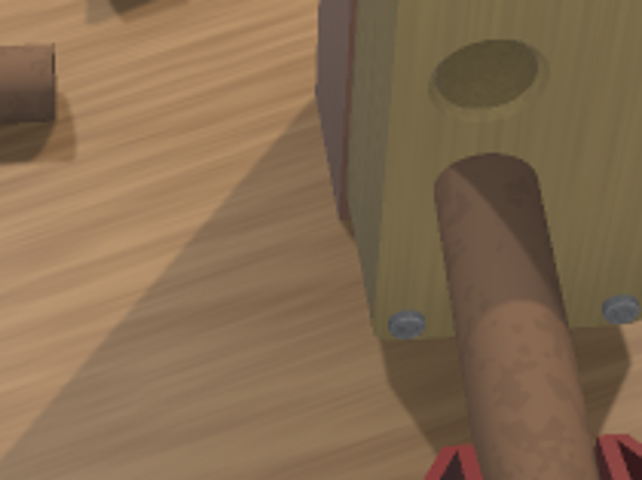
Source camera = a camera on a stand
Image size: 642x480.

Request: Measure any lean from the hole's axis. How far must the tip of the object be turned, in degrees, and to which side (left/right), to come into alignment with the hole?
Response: 3 degrees, left

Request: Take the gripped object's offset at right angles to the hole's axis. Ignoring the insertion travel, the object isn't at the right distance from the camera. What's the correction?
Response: Bring it closer to the camera.

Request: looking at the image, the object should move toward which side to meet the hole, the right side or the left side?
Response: the right side

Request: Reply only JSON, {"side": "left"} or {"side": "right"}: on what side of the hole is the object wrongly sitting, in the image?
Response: {"side": "left"}
